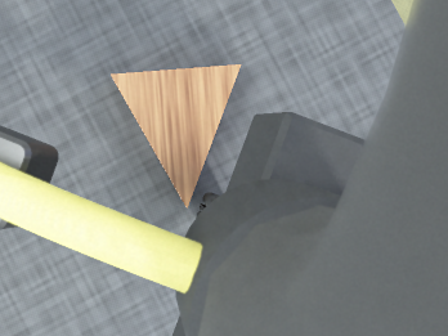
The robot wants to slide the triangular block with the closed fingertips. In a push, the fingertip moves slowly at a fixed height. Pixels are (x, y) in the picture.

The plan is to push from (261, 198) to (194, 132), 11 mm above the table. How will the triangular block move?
It slides along with almost no turn.
